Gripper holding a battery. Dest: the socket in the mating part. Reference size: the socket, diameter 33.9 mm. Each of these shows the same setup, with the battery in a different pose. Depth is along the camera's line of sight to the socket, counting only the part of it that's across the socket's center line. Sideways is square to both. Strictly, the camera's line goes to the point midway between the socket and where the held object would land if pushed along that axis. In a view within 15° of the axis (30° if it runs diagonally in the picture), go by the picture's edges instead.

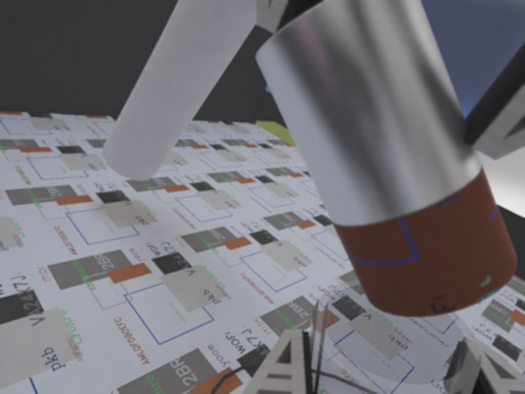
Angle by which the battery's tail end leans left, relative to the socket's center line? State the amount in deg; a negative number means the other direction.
+30.1
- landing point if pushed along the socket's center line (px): [420, 326]
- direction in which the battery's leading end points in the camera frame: [0.44, 0.89, 0.16]

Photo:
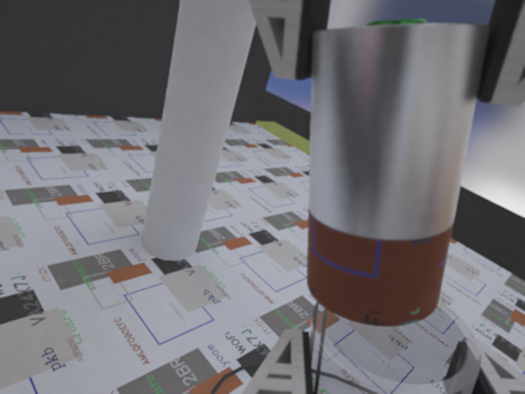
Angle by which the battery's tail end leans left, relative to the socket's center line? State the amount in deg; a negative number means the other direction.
+3.4
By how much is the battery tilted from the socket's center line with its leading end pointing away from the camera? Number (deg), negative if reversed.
-0.3
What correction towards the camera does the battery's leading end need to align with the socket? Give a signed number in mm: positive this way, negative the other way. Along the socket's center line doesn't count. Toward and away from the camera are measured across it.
+6
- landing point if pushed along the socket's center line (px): [366, 303]
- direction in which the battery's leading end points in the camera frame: [0.02, 0.93, 0.36]

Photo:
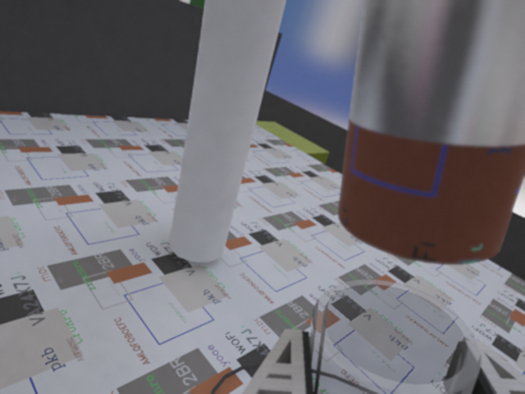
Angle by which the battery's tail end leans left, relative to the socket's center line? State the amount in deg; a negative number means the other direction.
0.0
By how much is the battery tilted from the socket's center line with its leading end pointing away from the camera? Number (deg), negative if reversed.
0.0
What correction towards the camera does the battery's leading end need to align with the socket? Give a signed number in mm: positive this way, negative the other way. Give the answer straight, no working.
0
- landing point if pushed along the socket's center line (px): [391, 325]
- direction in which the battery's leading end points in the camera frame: [-0.03, 0.92, 0.39]

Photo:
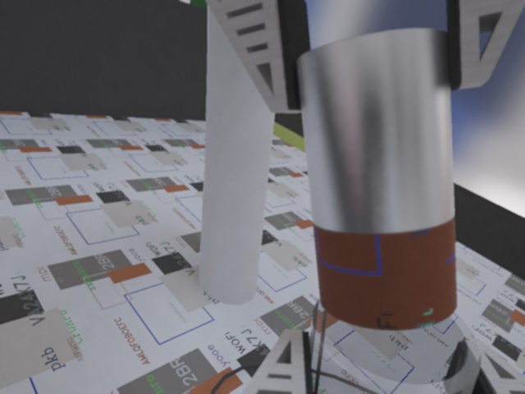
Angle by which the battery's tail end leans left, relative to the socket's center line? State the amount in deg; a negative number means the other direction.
+13.4
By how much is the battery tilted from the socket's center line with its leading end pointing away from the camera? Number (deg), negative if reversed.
-9.3
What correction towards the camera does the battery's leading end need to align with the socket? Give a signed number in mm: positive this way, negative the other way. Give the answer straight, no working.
+4
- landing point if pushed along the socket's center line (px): [382, 311]
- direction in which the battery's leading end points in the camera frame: [0.12, 0.98, 0.16]

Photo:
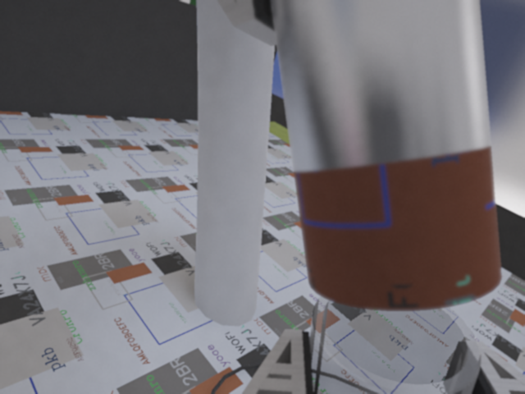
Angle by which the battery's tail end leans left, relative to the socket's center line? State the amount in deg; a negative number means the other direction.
+16.3
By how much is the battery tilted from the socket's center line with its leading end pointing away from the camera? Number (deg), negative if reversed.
-11.7
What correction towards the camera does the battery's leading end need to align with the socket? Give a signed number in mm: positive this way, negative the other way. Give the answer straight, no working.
-16
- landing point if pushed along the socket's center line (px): [376, 371]
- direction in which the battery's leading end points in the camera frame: [0.14, 0.99, 0.10]

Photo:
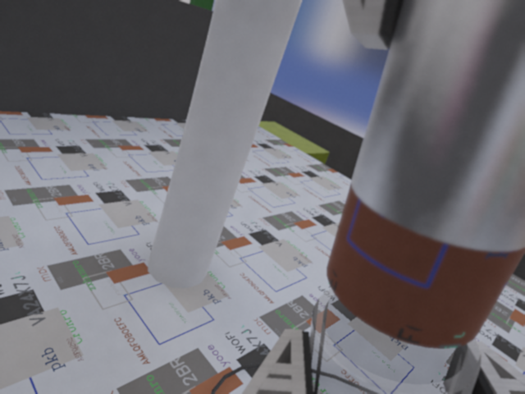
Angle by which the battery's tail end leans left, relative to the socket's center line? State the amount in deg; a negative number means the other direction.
-7.9
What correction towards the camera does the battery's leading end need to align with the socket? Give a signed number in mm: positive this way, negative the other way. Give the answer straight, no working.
-5
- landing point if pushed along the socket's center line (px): [388, 339]
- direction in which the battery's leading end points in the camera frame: [-0.16, 0.89, 0.43]

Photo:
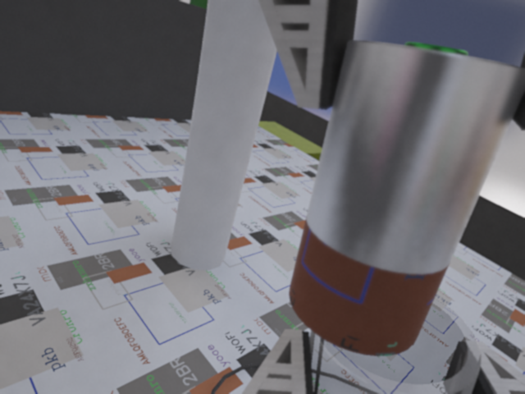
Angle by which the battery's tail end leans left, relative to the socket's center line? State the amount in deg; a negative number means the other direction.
-7.2
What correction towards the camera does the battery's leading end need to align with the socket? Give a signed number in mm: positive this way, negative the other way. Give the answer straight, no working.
0
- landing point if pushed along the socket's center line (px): [350, 313]
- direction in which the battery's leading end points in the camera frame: [-0.17, 0.91, 0.39]

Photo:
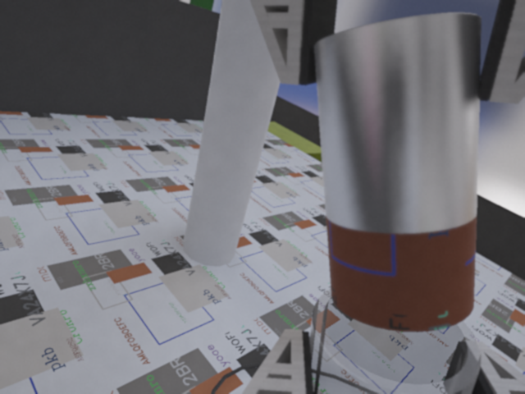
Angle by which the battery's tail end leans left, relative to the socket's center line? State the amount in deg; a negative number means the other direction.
+11.4
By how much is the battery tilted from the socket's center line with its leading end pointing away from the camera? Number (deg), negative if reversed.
-6.0
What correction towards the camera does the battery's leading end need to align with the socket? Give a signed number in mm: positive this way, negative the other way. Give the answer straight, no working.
+4
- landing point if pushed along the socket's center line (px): [393, 316]
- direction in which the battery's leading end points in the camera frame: [0.10, 0.97, 0.22]
